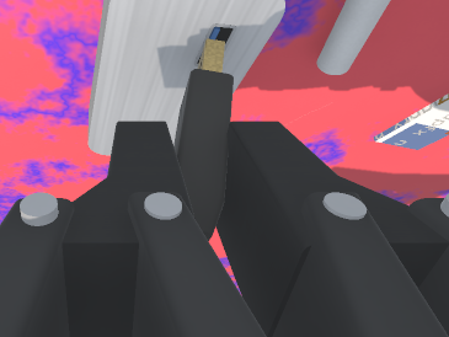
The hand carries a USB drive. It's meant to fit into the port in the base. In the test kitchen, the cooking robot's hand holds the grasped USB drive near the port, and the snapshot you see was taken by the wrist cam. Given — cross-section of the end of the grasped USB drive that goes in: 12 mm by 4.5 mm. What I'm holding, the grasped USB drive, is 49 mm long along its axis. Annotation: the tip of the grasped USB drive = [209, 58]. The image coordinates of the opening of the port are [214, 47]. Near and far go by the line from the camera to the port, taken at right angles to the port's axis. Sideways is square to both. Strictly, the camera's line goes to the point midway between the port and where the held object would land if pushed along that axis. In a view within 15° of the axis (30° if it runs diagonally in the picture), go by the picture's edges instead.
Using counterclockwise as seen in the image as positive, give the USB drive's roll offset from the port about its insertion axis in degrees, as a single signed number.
7
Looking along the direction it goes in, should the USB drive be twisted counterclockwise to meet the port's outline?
No.
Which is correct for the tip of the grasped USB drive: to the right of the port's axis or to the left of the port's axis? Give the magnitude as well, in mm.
1.6 mm left
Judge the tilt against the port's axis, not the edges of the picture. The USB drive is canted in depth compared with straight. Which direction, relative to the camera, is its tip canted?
Away from the camera
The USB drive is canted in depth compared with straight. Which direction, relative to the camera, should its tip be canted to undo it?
Toward the camera
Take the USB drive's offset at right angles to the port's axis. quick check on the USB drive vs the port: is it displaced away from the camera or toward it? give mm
away from the camera, 1.7 mm
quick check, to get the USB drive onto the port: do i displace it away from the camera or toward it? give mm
toward the camera, 1.7 mm
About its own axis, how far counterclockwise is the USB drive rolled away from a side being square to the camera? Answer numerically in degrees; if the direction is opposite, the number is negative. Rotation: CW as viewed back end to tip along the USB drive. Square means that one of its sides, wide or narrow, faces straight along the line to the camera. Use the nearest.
-9
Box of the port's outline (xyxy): [196, 26, 233, 65]
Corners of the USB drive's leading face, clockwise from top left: [206, 37], [225, 40], [212, 76], [195, 73]
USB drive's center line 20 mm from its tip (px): [201, 119]
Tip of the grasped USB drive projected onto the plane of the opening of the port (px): [208, 53]
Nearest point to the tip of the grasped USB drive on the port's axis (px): [215, 52]
